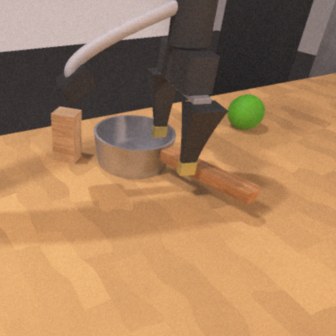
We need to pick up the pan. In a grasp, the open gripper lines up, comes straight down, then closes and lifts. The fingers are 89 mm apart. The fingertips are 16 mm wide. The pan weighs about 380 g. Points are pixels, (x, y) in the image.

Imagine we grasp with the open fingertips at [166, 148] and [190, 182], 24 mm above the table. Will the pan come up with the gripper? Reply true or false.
false
